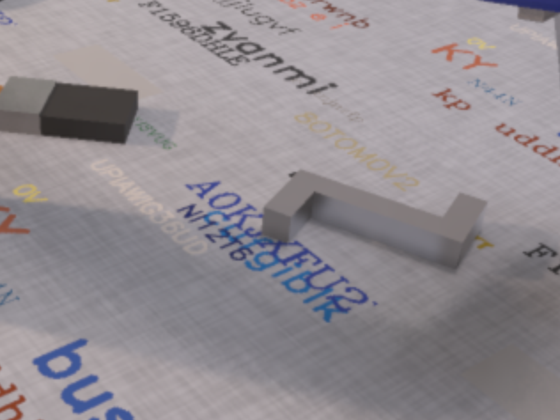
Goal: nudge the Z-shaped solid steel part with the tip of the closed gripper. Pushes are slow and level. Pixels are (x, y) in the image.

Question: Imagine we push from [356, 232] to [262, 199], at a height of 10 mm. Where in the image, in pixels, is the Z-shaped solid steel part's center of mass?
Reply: [375, 217]

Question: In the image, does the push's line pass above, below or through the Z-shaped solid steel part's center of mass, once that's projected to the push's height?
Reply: Below it

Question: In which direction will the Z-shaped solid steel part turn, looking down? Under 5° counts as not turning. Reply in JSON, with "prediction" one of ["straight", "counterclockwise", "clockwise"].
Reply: {"prediction": "clockwise"}
